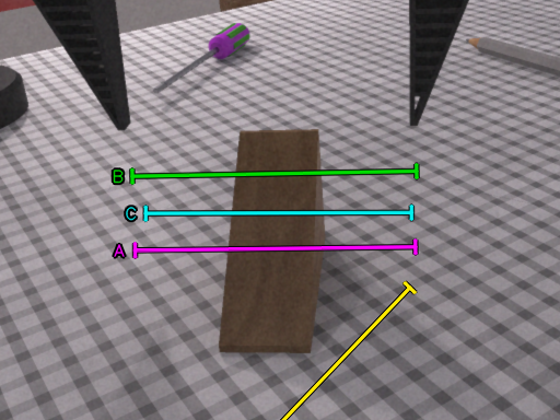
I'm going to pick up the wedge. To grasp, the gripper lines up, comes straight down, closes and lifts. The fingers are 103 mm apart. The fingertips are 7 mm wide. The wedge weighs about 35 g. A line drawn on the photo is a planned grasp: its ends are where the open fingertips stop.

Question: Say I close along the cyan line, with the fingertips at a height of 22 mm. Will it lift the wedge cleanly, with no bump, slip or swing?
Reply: Yes.
